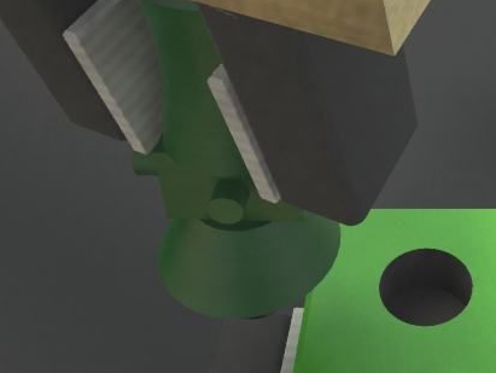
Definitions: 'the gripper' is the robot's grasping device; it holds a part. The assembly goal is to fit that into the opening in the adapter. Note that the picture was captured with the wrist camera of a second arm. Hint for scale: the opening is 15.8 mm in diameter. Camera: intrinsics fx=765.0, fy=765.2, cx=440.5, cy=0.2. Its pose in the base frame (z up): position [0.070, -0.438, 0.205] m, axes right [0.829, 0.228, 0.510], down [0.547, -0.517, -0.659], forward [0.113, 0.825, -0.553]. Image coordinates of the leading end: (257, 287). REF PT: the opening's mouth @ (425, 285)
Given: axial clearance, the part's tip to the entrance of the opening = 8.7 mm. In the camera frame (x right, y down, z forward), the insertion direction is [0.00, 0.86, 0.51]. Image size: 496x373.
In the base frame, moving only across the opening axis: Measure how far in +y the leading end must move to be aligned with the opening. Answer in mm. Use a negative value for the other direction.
13

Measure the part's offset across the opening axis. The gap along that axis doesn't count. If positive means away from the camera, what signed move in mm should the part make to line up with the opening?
+3 mm

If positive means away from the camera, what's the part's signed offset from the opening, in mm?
-3 mm

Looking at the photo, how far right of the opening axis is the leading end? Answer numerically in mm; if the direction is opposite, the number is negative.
-27

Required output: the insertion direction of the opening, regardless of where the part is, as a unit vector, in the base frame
[0.53, -0.02, -0.85]

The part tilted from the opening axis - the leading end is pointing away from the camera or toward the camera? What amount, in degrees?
away, 1 deg

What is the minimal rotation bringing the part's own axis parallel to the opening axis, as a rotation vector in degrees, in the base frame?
[0, -3, 0]

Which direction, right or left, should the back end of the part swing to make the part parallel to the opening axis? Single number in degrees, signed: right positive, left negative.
-2

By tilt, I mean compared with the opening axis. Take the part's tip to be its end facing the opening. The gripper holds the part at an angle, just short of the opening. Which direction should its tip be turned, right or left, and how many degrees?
Right, 2 degrees

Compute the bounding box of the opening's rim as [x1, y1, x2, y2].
[379, 248, 472, 325]

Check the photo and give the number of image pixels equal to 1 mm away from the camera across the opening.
5.0

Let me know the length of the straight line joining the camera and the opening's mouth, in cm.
13.7 cm

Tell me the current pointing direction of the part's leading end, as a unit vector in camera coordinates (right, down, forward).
[-0.04, 0.85, 0.53]

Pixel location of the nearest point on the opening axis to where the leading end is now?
(425, 249)

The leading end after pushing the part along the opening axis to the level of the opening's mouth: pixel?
(264, 324)
